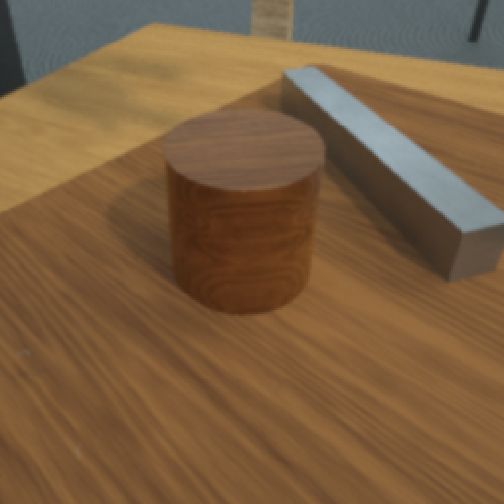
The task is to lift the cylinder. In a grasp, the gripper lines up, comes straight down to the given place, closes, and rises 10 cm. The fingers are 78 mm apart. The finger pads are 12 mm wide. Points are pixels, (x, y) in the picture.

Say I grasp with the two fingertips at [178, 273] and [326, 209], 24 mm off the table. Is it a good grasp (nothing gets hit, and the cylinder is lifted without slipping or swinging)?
Yes.
